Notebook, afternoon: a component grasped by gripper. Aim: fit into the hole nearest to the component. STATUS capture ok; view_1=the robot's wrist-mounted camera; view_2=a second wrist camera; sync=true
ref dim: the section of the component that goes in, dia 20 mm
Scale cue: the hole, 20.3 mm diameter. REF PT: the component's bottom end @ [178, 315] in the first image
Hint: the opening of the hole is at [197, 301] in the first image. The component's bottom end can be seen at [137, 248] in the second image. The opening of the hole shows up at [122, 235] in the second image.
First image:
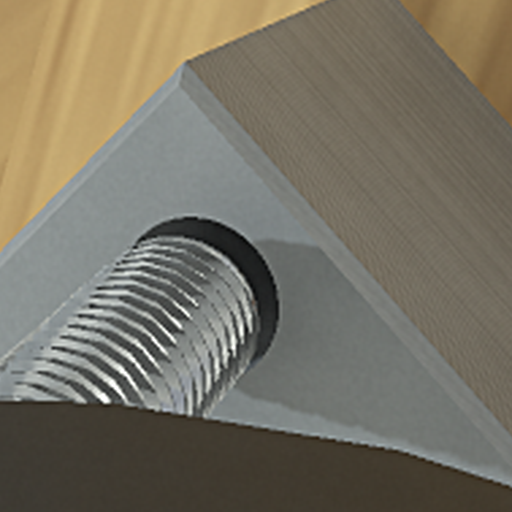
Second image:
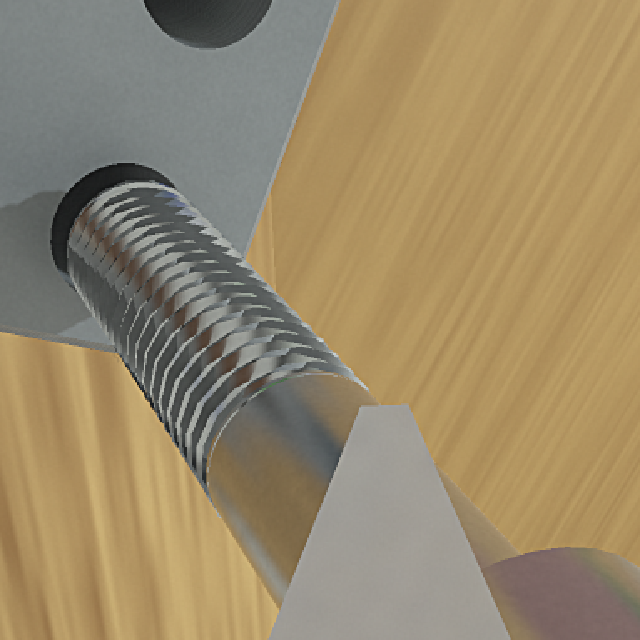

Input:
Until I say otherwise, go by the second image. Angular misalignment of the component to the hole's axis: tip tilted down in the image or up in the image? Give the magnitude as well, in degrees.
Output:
0°

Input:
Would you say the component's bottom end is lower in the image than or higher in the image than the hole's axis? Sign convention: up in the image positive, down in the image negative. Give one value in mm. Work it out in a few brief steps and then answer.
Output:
Tip at [137, 248], hole at [122, 235]
Gap along the axis ≈ 5.6 mm
Pushed straight in, it lands at [121, 235]
Its miss has a component of 0.5 px up in the image
Scale that way ≈ 6.84 px/mm
Offset = 0.5 / 6.84 = 0.1 mm
Final answer: 0.1

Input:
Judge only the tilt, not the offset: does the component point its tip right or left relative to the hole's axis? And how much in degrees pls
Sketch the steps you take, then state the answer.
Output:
Tip at [137, 248]
50 mm back along its center line: [272, 424]
If it were straight, that would be at [321, 409]
The difference has a component of 49.6 px left
At about 8.72 px/mm, that's 49.6 / 8.72 = 5.7 mm
Its back end leans asin(5.7 / 50) = 7° that way, so its tip points right
Final answer: Right, 7°
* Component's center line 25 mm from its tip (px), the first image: [104, 393]
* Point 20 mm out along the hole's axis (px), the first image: [123, 351]
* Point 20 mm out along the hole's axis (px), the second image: [182, 288]
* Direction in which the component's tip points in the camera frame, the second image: [-0.44, -0.52, 0.73]
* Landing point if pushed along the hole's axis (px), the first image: [197, 302]
